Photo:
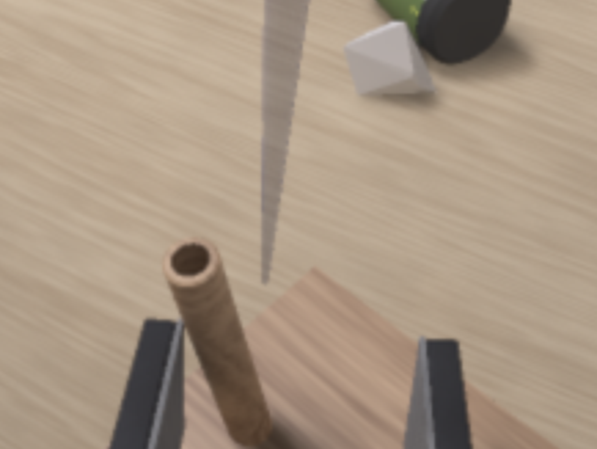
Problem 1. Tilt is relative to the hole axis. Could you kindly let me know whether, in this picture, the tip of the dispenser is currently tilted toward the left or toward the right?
The tip is tilted toward the left.
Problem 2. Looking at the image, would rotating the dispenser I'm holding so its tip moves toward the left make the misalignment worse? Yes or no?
Yes
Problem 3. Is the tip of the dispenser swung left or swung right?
It's swung left.
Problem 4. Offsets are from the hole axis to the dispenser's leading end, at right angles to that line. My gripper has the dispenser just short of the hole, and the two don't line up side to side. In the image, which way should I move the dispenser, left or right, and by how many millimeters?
Left, 9 mm
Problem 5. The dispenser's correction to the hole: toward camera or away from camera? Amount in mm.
Away from camera, 8 mm.
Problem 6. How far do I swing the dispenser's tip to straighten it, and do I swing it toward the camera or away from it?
4°, away from the camera
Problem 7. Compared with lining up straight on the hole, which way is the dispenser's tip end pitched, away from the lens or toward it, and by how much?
Toward the lens, 4°
